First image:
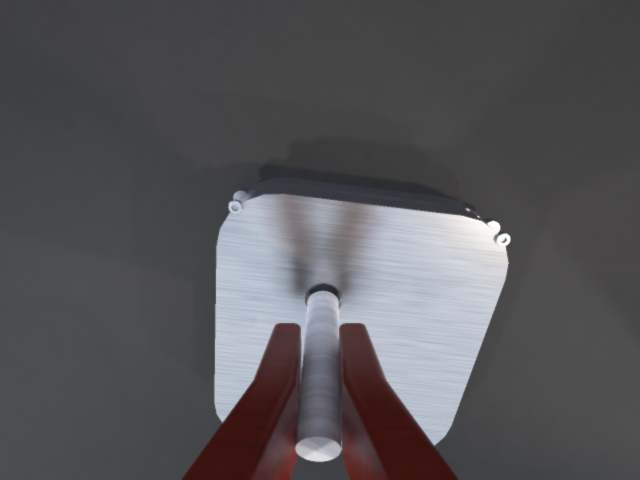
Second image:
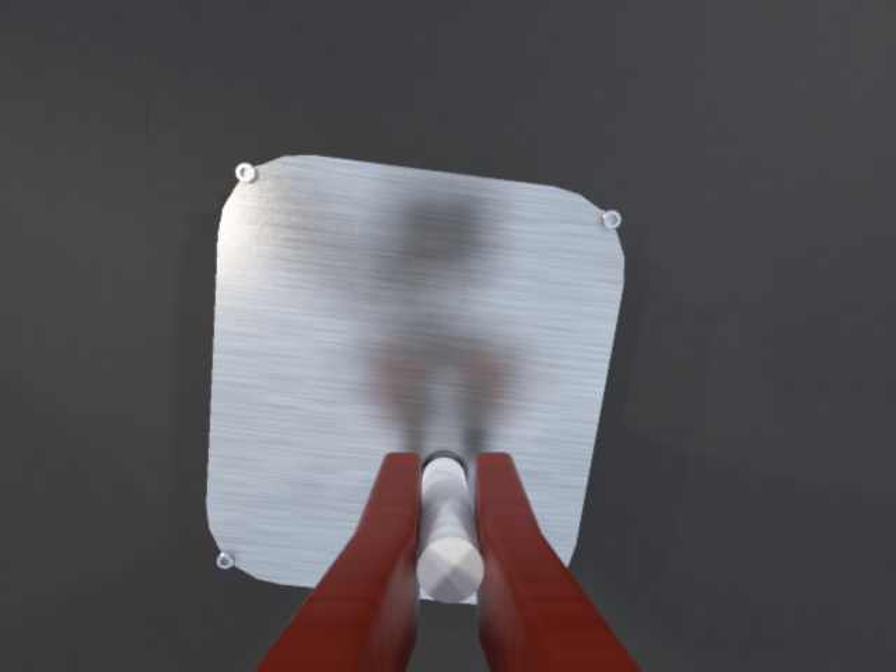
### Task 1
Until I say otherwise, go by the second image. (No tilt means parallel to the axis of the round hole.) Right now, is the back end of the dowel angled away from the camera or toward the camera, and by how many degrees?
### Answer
Toward the camera, 9 degrees

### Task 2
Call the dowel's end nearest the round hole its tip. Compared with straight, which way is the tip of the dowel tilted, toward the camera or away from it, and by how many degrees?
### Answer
Away from the camera, 9°

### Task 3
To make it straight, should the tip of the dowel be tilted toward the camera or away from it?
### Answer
The tip should be tilted 9° toward the camera.
